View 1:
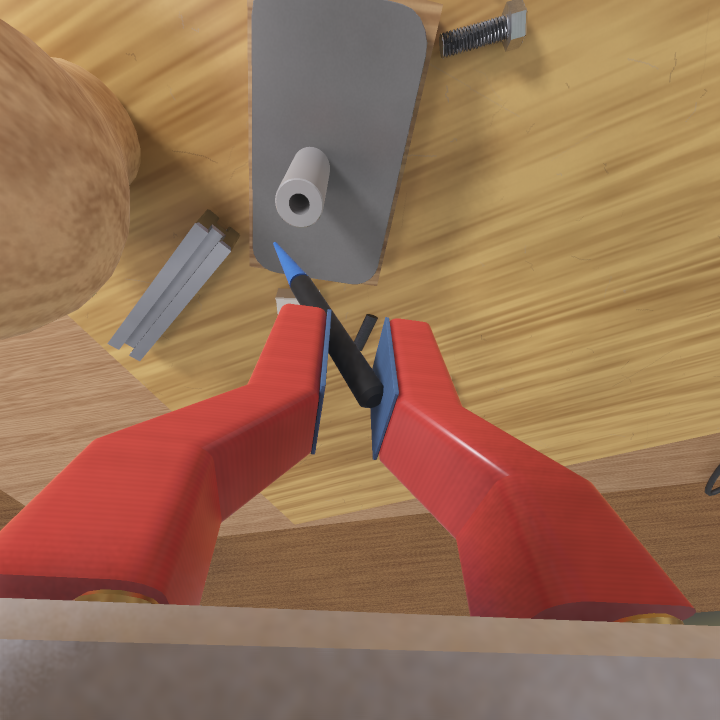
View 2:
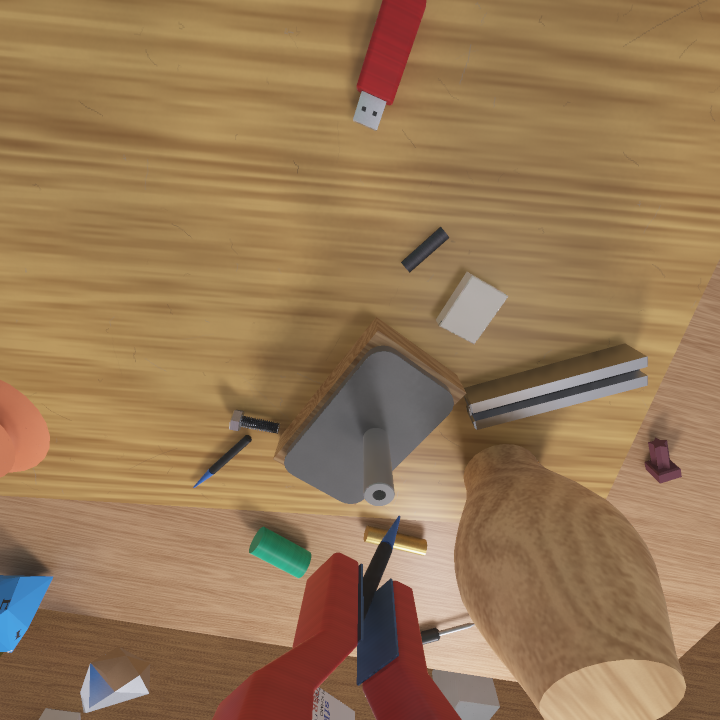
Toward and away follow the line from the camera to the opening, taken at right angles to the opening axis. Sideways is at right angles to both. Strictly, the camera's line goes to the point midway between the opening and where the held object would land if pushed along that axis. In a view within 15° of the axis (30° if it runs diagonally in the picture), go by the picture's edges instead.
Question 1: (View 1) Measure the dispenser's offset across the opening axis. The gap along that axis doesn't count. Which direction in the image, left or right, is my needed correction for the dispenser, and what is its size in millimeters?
Right, 2.6 mm
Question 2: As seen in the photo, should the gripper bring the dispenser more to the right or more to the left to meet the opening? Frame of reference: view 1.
It should bring it more to the right.
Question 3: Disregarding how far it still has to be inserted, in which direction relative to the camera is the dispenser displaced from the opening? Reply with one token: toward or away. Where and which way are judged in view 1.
away
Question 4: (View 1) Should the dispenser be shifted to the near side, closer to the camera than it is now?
Yes
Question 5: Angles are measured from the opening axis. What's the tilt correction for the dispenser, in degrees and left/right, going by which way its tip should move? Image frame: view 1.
24° right
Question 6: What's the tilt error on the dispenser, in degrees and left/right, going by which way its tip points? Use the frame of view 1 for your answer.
24° left
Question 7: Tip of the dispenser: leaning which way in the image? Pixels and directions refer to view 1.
Left
